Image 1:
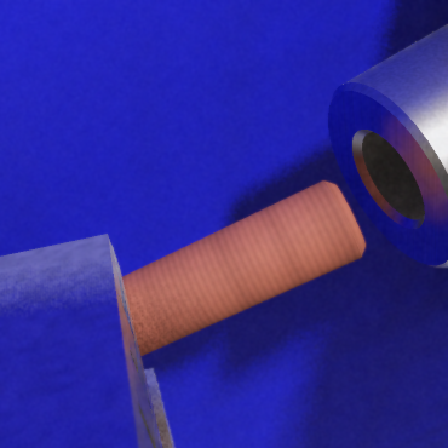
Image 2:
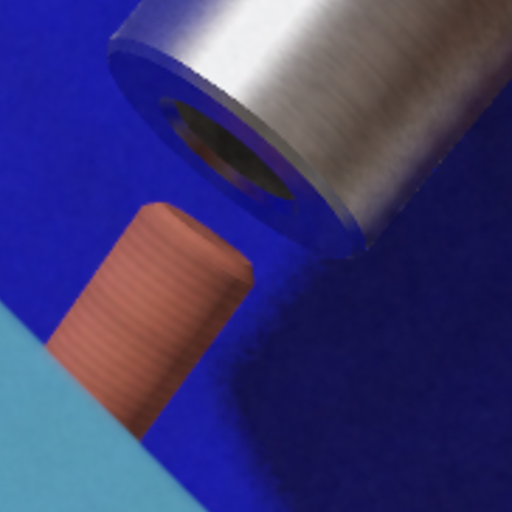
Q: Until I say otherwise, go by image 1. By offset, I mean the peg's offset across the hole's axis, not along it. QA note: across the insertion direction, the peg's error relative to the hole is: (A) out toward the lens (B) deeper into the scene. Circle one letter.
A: B
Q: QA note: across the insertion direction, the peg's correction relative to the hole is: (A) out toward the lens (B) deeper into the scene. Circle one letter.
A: A
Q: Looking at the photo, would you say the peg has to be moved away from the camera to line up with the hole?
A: No
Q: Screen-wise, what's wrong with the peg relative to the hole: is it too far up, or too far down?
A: It's too far down on the screen.
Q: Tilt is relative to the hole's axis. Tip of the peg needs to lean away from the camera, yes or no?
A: Yes
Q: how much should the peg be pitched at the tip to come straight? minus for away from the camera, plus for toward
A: -15°
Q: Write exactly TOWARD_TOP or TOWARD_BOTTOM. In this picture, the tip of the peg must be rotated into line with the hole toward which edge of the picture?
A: TOWARD_TOP
